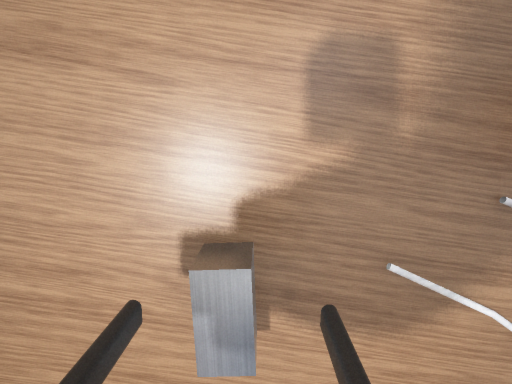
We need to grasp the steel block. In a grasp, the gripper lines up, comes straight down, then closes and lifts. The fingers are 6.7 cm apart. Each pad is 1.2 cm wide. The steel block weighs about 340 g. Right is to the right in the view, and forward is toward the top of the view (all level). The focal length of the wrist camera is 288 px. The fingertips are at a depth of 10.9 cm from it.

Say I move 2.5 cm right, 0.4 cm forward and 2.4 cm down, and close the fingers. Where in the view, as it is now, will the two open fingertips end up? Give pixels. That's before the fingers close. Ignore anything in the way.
[217, 273] and [365, 277]

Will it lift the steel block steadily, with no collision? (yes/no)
no
